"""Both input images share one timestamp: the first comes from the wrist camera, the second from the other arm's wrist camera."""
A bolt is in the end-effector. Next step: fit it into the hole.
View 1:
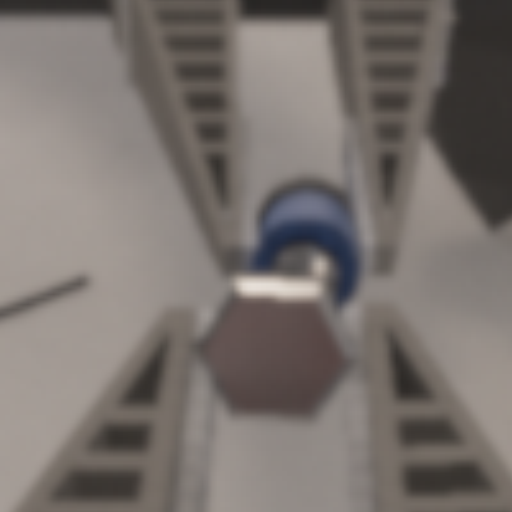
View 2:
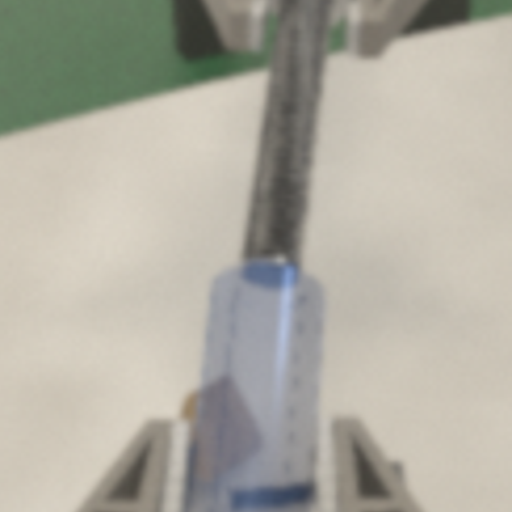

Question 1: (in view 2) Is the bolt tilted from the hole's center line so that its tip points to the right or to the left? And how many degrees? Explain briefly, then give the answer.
Tip at (269, 276)
30 mm back along its center line: (295, 81)
If it were straight, that would be at (287, 83)
The difference has a component of 8.3 px to the right
At about 7.26 px/mm, that's 8.3 / 7.26 = 1.1 mm
Its tail end leans asin(1.1 / 30) = 2° that way, so its tip points to the left
Answer: Left, 2°
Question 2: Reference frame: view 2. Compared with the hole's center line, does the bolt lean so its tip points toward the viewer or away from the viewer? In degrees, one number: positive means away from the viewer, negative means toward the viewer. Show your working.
Tip at (269, 276)
30 mm back along its center line: (295, 81)
If it were straight, that would be at (287, 83)
The difference has a component of 2.7 px toward the viewer
At about 4.49 px/mm, that's 2.7 / 4.49 = 0.6 mm
Its tail end leans asin(0.6 / 30) = 1° that way, so its tip points away from the viewer
Answer: 1
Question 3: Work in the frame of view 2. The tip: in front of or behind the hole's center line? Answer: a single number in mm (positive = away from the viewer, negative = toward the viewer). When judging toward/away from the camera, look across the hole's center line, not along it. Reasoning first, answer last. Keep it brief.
Tip at (269, 276), hole at (268, 291)
Gap along the axis ≈ 2.1 mm
Pushed straight in, it lands at (268, 291)
Its miss has a component of 0.3 px away from the viewer
Scale that way ≈ 3.75 px/mm
Offset = 0.3 / 3.75 = 0.1 mm
Answer: 0.1
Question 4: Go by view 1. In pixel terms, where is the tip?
(305, 275)
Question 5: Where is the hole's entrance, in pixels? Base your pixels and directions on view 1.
(304, 272)
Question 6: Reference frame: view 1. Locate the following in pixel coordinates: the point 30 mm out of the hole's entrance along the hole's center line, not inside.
(301, 316)
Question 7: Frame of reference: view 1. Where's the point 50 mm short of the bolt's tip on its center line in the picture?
(275, 353)
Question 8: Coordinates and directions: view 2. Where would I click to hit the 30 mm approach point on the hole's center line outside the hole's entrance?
(286, 95)
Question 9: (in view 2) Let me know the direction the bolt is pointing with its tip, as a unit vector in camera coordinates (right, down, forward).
[-0.11, 0.89, -0.45]
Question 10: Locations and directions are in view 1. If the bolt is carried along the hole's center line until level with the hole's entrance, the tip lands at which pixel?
(305, 272)
